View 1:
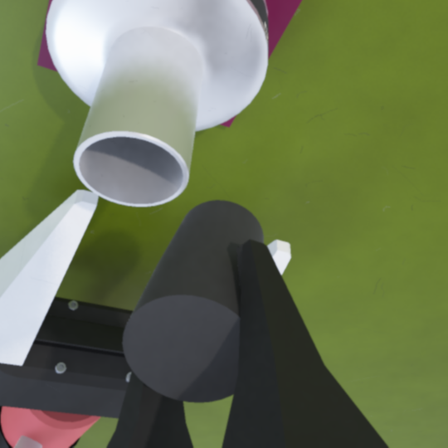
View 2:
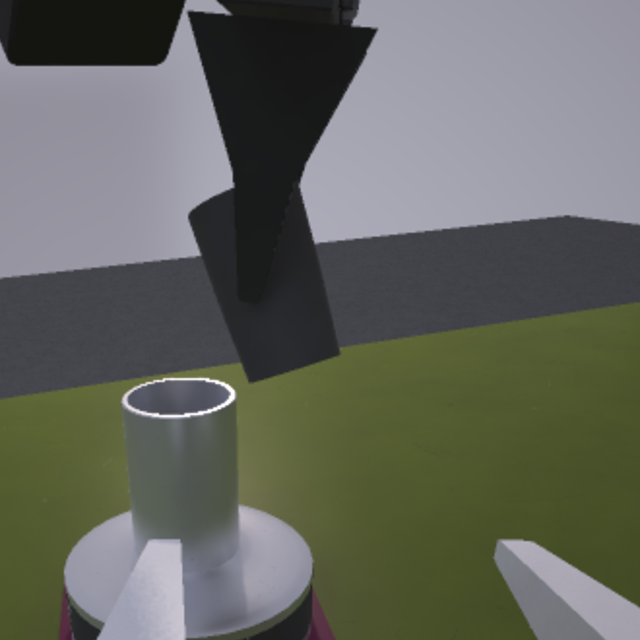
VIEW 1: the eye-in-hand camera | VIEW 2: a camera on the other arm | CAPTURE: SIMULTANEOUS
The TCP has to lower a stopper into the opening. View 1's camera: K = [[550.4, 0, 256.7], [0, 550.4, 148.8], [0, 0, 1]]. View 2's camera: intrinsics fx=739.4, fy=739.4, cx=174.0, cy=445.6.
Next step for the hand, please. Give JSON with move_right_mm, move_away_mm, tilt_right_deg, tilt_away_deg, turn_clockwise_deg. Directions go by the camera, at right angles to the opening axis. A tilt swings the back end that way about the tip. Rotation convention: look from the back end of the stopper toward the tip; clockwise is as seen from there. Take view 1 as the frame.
{"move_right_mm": -26.4, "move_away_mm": -13.6, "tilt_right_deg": 8, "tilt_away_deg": 23, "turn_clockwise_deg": 0}
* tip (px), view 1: (221, 237)
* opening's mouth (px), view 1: (131, 172)
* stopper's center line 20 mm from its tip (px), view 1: (209, 281)
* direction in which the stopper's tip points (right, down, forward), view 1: [0.09, -0.38, 0.92]
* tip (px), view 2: (294, 369)
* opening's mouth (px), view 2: (178, 395)
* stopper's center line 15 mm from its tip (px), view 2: (276, 311)
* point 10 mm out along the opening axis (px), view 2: (176, 359)
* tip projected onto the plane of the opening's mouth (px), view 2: (294, 396)
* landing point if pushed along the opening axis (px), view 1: (223, 216)
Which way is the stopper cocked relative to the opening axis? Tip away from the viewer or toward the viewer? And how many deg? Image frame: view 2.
toward, 19 deg
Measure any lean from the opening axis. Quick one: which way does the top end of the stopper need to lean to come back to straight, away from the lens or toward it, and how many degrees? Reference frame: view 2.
Toward the lens, 19°
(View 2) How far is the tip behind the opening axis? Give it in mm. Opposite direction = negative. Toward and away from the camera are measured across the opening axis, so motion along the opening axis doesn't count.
-3
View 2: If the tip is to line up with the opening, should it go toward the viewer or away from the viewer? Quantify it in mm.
away, 3 mm
